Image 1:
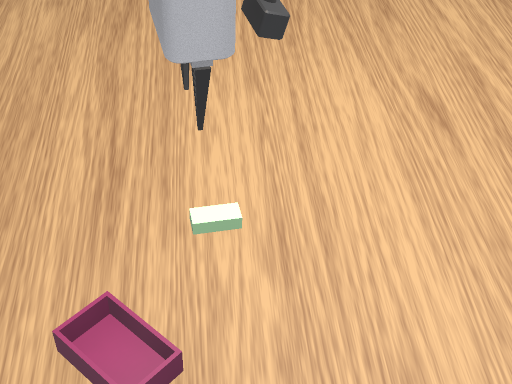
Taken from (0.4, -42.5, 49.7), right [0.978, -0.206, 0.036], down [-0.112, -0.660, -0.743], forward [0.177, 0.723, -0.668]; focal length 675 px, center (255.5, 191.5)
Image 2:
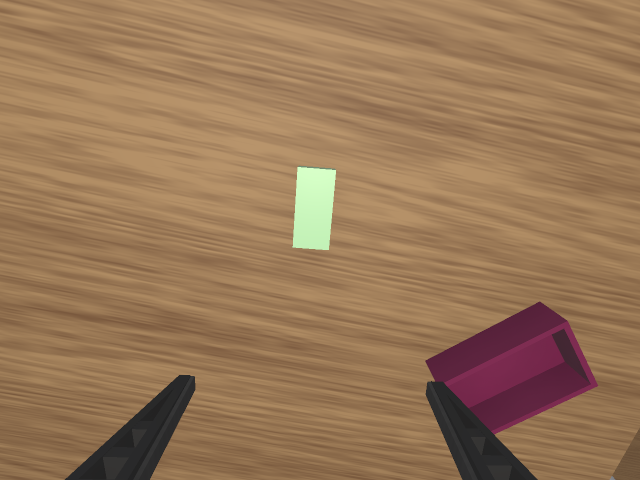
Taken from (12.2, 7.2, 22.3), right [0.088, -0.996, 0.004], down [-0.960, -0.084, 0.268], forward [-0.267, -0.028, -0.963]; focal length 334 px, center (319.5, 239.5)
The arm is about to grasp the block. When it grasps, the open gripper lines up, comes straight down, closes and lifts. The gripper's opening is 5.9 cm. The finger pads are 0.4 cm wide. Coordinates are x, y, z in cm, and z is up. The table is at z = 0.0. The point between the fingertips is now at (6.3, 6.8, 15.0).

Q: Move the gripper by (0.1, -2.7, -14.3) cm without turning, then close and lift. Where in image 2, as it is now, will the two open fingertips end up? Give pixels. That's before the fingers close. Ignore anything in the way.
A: (311, 238) and (399, 241)

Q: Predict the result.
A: A finger hits the block on the way in.
